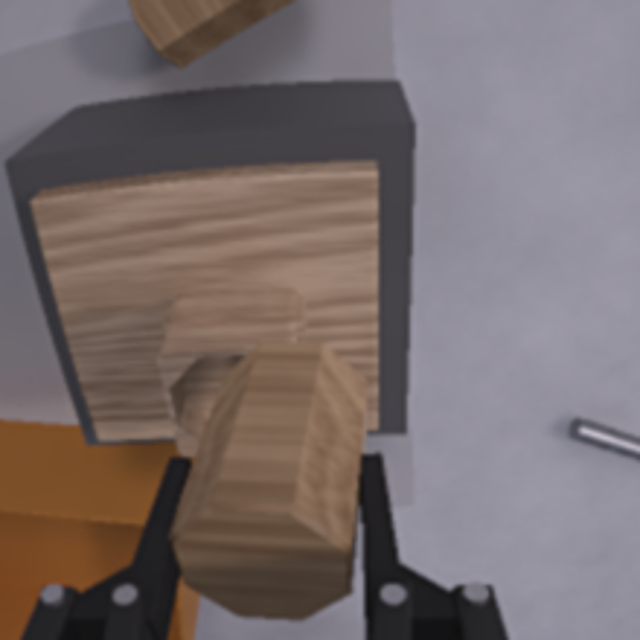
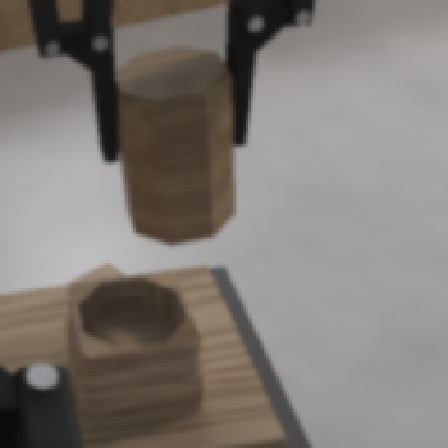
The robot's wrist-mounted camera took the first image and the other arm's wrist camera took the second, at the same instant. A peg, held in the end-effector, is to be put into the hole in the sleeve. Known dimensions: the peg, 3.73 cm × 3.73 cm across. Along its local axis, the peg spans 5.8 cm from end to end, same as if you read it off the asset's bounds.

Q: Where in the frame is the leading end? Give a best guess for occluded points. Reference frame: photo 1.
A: (296, 399)
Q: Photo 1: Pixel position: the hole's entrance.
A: (231, 406)
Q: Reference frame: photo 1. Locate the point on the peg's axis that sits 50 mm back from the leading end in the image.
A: (267, 541)
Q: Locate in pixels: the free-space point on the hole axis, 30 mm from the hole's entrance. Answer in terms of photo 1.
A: (219, 471)
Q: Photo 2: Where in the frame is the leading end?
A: (180, 214)
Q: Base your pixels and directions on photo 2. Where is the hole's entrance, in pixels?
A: (131, 311)
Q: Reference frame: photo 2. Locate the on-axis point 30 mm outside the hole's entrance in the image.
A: (129, 246)
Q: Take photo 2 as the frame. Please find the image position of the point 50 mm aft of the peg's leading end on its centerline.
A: (170, 93)
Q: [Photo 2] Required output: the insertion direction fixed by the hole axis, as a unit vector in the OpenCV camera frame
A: [0.09, 0.80, 0.60]
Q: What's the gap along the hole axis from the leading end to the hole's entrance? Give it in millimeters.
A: 25.3 mm
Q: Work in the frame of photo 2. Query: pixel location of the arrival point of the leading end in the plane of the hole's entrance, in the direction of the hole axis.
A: (179, 268)
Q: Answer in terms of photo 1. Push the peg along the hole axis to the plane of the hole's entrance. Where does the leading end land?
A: (301, 347)
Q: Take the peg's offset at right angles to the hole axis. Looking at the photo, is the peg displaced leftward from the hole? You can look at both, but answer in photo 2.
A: No
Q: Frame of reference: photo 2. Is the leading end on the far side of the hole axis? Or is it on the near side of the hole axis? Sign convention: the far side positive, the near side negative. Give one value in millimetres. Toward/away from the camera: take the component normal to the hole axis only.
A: +25.5
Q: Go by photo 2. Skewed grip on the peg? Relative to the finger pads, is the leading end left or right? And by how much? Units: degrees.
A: right, 4.5 degrees
